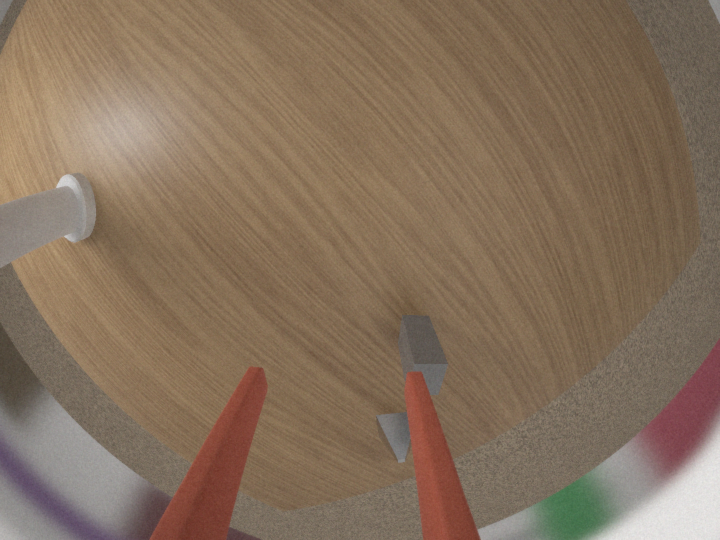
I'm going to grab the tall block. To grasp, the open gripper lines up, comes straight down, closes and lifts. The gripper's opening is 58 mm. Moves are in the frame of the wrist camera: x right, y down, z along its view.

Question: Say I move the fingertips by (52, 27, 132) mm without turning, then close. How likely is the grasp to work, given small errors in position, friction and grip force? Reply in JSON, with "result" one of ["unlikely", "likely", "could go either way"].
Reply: {"result": "could go either way"}

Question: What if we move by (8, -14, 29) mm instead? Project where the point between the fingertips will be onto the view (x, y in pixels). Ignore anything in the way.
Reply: (356, 332)

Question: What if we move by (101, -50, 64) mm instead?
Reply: (496, 262)

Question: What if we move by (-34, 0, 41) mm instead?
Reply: (279, 351)

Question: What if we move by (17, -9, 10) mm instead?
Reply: (375, 353)

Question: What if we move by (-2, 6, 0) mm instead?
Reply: (328, 396)

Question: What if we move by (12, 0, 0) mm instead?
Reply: (363, 382)

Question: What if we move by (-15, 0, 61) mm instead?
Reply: (319, 343)

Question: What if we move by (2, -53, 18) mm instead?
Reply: (341, 252)
